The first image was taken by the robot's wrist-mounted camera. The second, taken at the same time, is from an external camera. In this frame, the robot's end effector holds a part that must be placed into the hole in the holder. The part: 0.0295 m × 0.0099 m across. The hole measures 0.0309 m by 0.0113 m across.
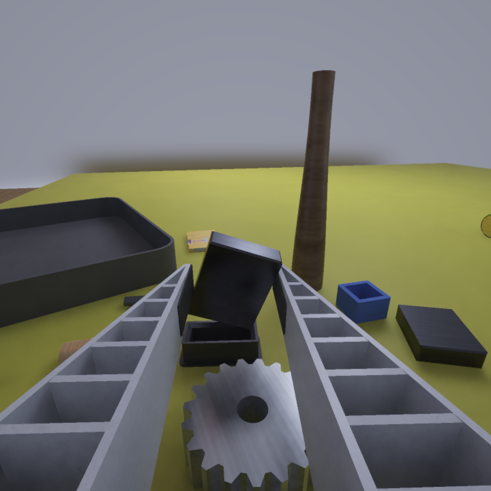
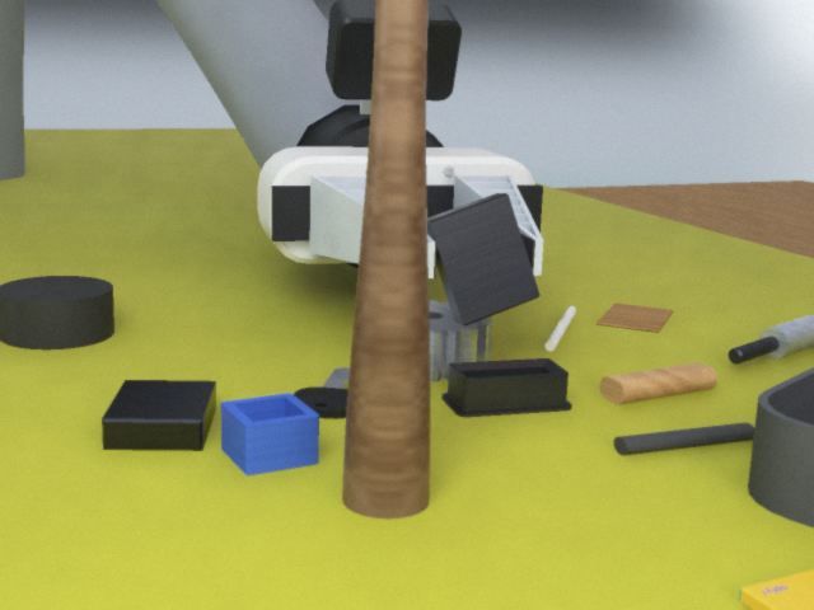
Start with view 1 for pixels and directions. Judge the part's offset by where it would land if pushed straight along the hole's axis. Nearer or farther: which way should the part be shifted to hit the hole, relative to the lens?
Farther
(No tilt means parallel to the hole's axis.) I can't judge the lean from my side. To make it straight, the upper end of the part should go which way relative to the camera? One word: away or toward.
away
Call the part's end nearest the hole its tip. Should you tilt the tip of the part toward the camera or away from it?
toward
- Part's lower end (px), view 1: (219, 315)
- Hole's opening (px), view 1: (220, 330)
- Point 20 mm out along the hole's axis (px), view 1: (219, 297)
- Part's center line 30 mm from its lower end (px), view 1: (240, 263)
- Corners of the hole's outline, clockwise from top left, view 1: (191, 324), (250, 323), (251, 337), (189, 338)
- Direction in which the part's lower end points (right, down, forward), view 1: [-0.32, 0.82, 0.48]
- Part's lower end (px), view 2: (497, 310)
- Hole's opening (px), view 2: (508, 368)
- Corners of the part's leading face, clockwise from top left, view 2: (458, 323), (529, 295), (538, 297), (465, 325)
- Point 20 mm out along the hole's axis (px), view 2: (511, 312)
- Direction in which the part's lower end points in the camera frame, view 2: [0.31, 0.93, 0.17]
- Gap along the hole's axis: 17.5 mm
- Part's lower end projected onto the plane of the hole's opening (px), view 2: (495, 358)
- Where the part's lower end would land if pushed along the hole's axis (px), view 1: (220, 346)
